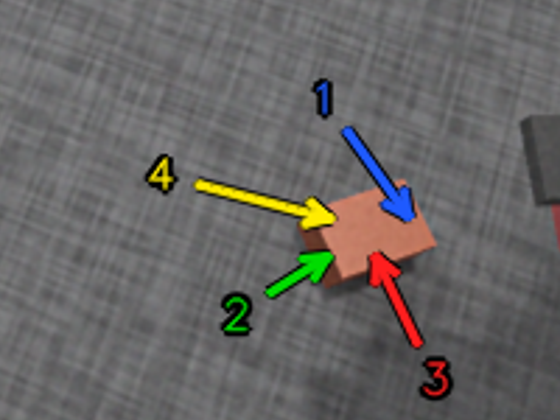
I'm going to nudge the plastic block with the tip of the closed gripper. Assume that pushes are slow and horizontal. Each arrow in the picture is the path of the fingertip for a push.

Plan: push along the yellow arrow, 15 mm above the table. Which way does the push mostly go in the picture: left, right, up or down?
right

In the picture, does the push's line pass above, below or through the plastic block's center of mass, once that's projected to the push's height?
Through it

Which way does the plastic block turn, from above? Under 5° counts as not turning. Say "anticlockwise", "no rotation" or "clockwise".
no rotation
